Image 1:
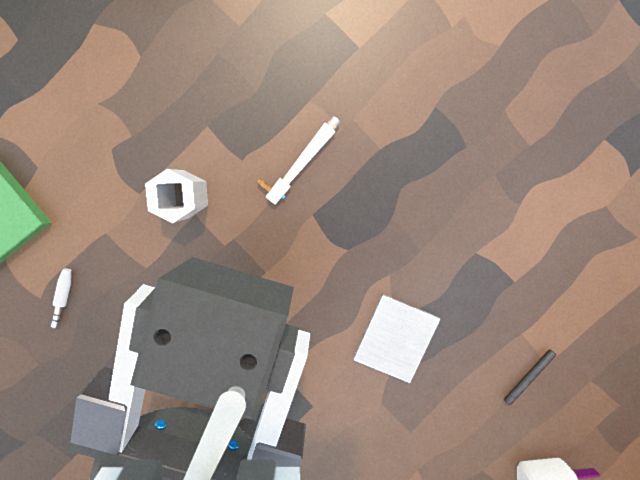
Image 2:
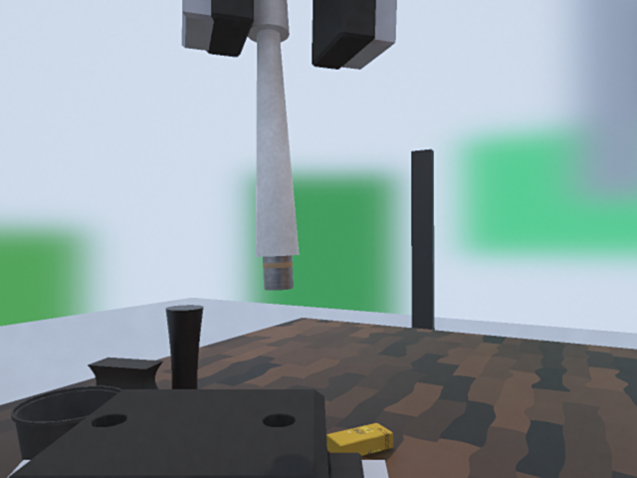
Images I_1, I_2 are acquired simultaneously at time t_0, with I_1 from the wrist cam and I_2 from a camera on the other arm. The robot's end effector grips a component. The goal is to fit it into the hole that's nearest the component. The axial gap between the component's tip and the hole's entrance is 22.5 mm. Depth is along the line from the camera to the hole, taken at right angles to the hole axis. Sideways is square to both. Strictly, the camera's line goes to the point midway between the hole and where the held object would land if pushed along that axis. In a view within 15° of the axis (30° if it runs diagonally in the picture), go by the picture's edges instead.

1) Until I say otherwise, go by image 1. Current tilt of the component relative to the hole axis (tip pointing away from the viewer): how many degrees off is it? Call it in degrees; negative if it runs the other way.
0
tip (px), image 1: (236, 394)
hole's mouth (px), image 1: (248, 362)
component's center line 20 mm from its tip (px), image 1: (218, 433)
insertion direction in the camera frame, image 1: [-0.01, -0.13, 0.99]
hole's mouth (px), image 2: (278, 420)
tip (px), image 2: (278, 288)
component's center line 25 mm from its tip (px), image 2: (272, 145)
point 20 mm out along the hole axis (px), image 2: (278, 303)
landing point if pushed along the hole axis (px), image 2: (278, 420)
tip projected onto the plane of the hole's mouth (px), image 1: (248, 362)

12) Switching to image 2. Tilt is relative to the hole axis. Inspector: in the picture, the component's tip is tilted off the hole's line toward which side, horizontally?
Right
